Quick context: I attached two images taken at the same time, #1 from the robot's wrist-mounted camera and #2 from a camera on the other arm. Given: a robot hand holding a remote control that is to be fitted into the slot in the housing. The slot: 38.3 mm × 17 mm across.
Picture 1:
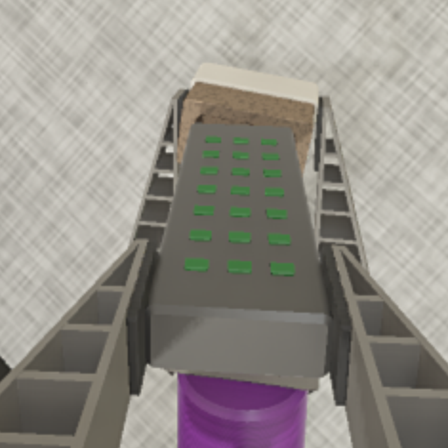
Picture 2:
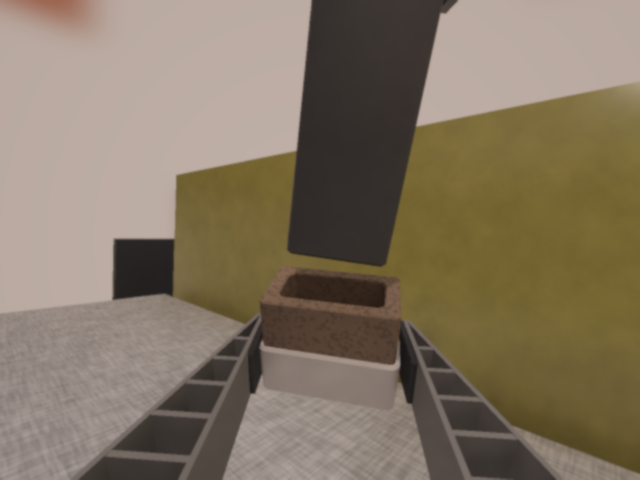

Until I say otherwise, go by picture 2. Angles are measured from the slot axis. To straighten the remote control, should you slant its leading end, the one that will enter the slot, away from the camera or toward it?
away

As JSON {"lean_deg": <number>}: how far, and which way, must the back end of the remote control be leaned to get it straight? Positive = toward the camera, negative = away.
{"lean_deg": 4}

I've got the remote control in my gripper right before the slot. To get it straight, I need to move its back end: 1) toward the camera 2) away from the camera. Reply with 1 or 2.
1

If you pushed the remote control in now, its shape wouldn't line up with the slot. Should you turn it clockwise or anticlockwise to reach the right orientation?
Turn it clockwise.

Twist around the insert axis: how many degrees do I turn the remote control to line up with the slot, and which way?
7°, clockwise

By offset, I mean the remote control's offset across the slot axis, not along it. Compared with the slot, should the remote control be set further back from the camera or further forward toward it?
Further forward

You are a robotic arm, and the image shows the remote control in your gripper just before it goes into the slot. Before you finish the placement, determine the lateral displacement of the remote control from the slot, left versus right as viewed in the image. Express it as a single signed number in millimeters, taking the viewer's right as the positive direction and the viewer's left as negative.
+1 mm

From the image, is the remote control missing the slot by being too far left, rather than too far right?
No

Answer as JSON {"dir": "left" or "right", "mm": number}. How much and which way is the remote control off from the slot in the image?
{"dir": "right", "mm": 1}

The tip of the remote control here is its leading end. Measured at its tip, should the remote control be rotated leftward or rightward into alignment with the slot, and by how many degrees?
Rightward, 7°
